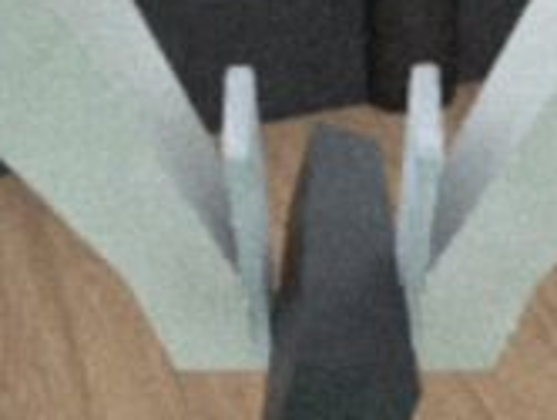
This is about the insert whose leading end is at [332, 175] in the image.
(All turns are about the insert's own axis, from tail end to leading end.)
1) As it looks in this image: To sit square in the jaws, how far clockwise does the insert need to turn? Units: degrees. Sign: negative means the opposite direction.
-17
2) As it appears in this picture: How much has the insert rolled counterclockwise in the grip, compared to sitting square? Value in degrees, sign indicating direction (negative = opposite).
-17
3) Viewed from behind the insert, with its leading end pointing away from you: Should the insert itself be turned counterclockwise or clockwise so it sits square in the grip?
counterclockwise
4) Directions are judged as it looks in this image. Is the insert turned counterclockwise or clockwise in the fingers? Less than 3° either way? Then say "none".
clockwise
